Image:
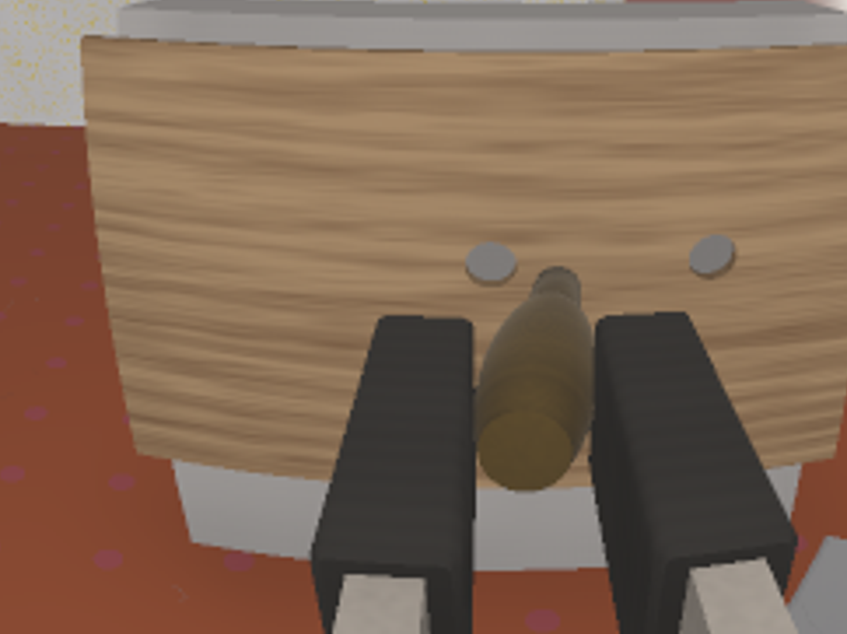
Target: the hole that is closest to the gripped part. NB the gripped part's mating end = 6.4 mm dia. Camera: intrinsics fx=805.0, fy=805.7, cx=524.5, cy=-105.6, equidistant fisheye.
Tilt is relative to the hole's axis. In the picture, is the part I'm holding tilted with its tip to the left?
No
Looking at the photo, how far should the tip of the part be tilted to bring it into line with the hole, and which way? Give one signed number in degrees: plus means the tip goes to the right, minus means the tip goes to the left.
-5°
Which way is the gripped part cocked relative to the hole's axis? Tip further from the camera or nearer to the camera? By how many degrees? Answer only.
15° further
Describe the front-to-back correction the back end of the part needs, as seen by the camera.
Leaning away from the camera
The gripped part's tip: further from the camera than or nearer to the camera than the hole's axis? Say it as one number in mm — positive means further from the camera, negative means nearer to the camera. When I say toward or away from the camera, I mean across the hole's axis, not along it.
1.3
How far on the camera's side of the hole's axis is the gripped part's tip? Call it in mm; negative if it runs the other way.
-1.3
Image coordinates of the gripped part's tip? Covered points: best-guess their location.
[557, 288]
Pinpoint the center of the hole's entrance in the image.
[490, 265]
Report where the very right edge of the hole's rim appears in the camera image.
[516, 263]
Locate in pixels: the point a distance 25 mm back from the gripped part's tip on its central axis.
[548, 333]
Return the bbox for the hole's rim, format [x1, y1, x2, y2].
[464, 242, 516, 287]
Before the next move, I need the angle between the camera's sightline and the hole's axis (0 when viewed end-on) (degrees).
25
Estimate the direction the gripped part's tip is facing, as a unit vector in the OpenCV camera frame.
[0.07, 0.29, 0.96]
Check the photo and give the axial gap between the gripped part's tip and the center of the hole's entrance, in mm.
6.4
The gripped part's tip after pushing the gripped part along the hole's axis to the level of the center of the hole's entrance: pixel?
[554, 269]
